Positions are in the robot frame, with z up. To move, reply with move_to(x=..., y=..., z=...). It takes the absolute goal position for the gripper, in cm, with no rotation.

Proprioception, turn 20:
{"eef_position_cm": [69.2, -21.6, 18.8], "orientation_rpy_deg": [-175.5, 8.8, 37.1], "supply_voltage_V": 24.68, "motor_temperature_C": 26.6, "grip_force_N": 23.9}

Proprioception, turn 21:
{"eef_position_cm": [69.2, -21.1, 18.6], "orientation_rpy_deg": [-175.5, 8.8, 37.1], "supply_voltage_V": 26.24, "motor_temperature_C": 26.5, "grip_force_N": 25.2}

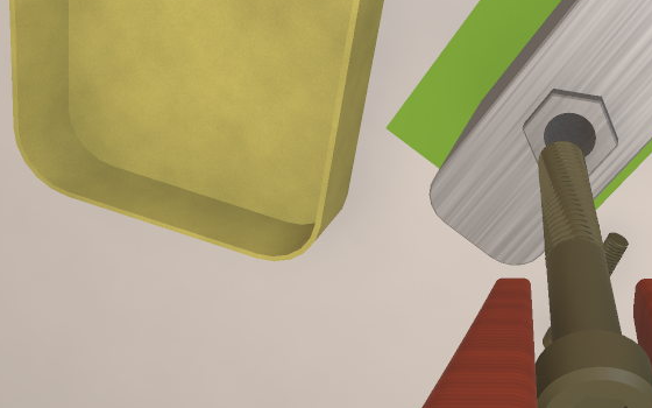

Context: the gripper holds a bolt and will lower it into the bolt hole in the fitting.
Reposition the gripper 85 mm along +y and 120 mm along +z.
move_to(x=69.2, y=-12.6, z=30.6)
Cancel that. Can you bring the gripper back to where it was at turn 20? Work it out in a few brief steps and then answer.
Now at [69.2, -21.1, 18.6]
Move by [0.0, -0.5, 0.2]
x: 69.2 + 0.0 = 69.2
y: -21.1 - 0.5 = -21.6
z: 18.6 + 0.2 = 18.8
So: move_to(x=69.2, y=-21.6, z=18.8)
